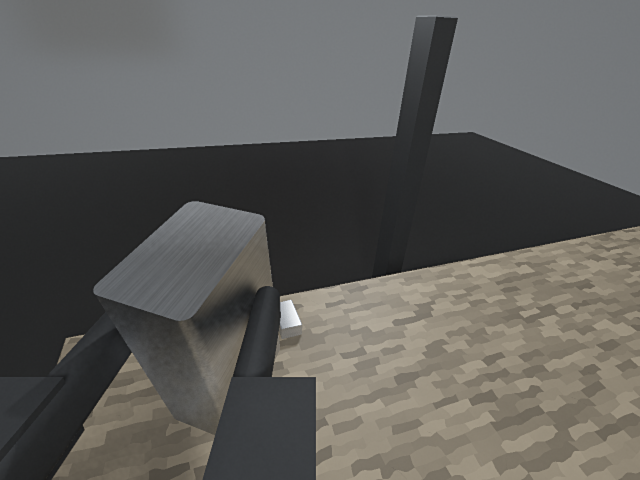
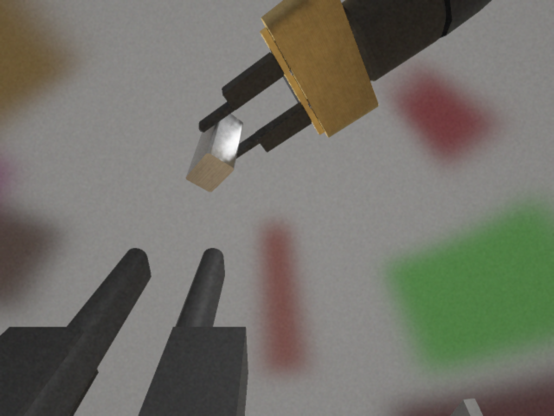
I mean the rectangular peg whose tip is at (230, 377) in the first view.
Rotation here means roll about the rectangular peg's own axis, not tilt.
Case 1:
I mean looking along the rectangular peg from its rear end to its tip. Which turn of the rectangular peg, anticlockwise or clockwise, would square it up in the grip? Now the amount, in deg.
anticlockwise, 19°
